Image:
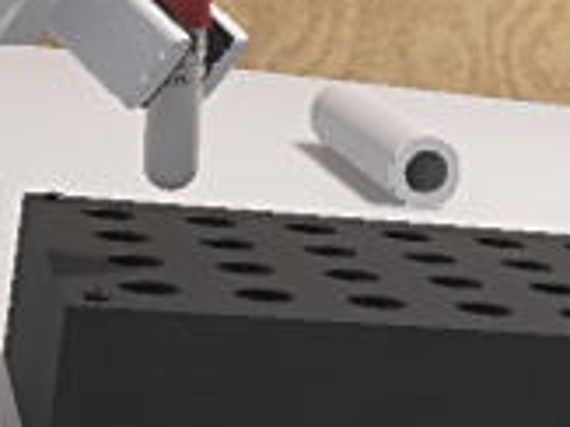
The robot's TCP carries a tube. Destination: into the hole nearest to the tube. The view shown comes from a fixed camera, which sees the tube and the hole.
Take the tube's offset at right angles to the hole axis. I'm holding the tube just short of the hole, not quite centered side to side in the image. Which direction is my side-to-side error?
Rightward.
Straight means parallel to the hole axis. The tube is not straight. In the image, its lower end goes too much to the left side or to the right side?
right
